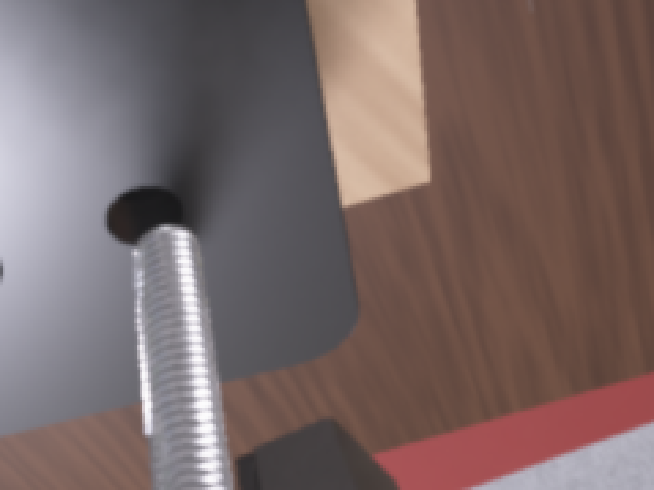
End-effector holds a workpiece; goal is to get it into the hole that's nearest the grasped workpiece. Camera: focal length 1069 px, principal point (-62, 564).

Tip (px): (165, 251)
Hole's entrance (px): (143, 216)
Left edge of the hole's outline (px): (104, 222)
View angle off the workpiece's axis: 38°
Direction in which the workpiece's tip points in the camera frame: [0.05, -0.81, 0.58]
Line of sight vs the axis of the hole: 42°
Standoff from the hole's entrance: 0.5 mm
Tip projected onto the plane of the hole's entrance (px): (165, 248)
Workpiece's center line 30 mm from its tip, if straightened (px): (184, 454)
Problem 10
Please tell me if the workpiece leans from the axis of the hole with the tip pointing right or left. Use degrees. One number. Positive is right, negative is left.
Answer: -1
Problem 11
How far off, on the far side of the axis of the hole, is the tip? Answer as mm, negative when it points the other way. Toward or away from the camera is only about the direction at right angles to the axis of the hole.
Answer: 5.4
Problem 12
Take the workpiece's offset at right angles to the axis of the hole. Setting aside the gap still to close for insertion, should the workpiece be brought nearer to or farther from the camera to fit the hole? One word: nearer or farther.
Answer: nearer
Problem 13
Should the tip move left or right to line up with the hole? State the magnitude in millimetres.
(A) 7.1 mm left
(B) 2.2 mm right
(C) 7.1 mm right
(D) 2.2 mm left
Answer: D
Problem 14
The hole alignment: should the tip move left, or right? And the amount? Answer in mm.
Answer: Left, 2.2 mm
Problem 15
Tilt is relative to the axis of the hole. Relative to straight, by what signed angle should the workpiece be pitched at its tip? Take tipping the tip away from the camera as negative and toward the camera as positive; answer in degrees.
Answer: +6°
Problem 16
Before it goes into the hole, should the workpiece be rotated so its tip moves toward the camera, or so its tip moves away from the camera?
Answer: It should be rotated so its tip moves toward the camera.
